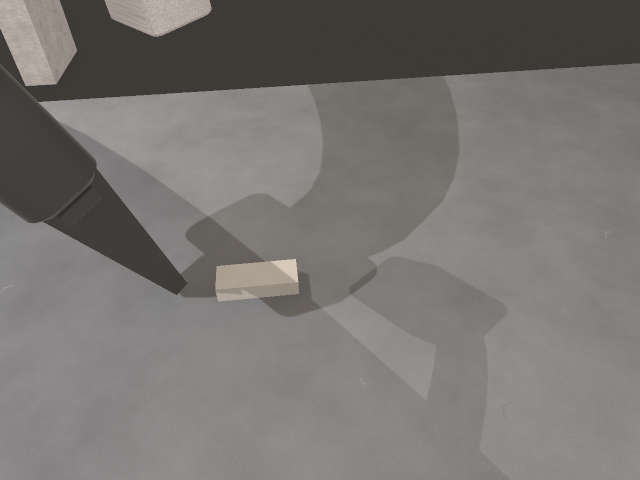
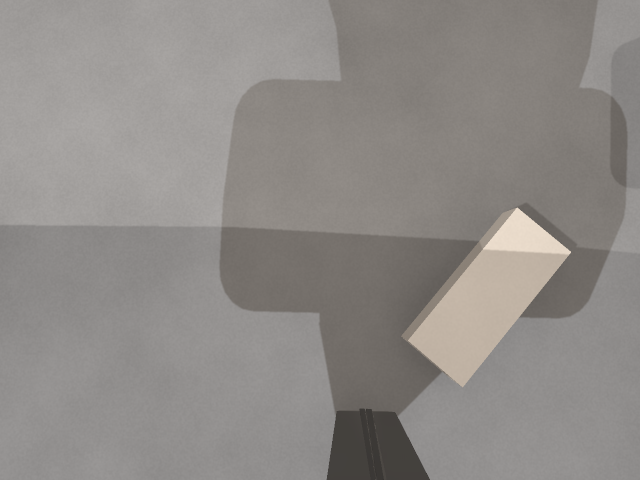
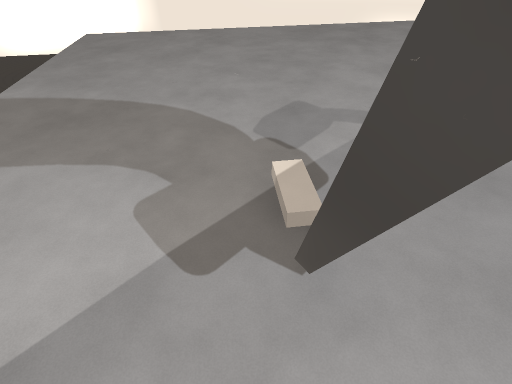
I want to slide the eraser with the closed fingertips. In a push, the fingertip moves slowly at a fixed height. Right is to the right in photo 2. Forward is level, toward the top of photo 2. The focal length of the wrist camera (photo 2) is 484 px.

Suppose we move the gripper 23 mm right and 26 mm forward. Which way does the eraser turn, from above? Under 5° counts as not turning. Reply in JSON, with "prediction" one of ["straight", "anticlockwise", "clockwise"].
{"prediction": "straight"}
